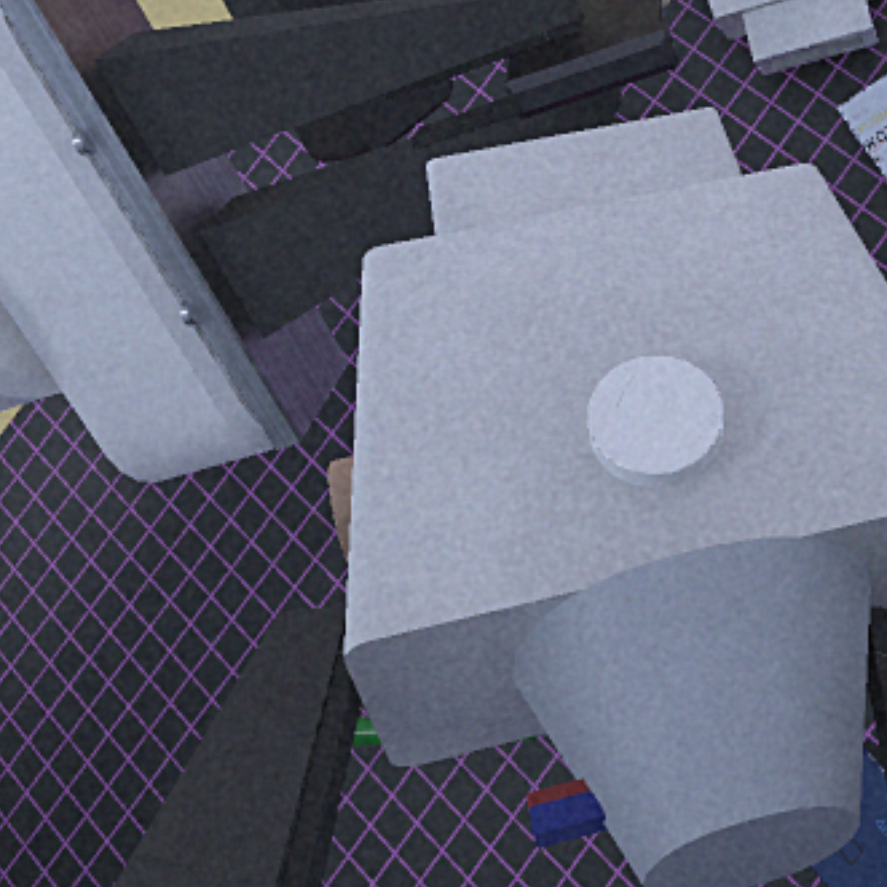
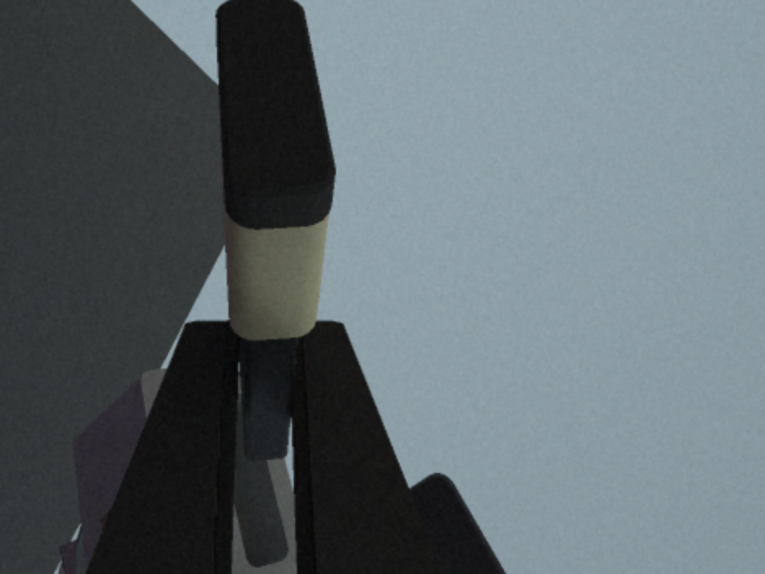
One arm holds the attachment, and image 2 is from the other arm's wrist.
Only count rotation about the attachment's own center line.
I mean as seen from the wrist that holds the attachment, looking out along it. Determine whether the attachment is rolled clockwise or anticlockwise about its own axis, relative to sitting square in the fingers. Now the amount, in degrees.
3° anticlockwise
